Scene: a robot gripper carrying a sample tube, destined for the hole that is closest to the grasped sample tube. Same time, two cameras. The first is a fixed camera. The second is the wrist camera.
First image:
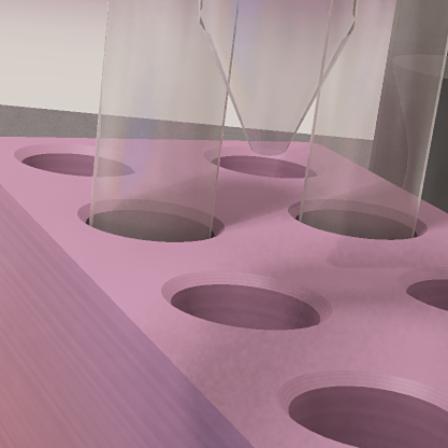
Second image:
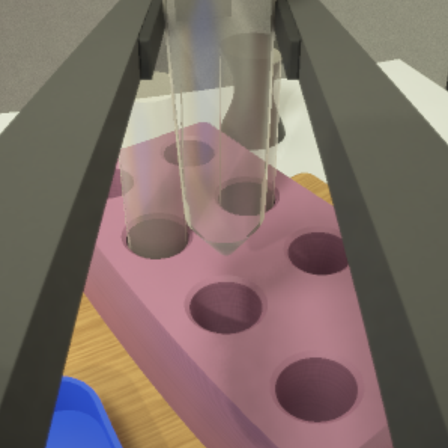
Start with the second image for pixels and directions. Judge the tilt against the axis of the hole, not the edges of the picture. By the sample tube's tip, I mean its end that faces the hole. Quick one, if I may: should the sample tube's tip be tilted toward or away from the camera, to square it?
Toward
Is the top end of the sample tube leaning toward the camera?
Yes
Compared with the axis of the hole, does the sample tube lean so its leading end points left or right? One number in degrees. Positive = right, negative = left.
1.1
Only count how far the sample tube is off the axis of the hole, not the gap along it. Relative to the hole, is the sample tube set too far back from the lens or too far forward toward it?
Too far back from the lens, 2.8 mm.
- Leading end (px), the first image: x=268, y=147
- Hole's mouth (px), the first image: x=246, y=299
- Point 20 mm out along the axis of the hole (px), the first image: x=260, y=195
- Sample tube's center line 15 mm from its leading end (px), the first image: x=273, y=69
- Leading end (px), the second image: x=225, y=248
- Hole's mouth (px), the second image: x=226, y=303
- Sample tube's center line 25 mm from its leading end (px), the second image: x=224, y=208
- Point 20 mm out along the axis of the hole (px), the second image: x=226, y=269
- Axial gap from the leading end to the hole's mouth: 28.4 mm
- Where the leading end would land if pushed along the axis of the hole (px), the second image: x=225, y=298
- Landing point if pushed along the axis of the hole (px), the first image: x=248, y=294
